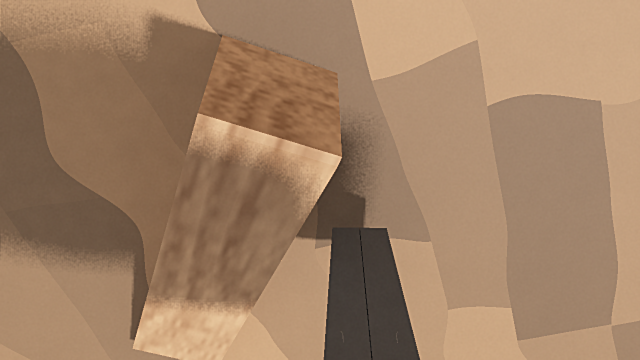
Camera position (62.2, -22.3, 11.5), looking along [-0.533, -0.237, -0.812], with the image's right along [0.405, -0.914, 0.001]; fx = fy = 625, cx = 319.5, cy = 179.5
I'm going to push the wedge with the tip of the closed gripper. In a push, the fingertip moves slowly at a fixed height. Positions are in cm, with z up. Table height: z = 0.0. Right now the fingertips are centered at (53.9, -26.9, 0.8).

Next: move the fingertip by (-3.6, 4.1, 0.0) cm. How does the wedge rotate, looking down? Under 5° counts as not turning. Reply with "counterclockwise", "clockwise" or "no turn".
clockwise

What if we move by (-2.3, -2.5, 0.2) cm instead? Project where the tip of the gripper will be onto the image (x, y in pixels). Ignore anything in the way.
(407, 344)
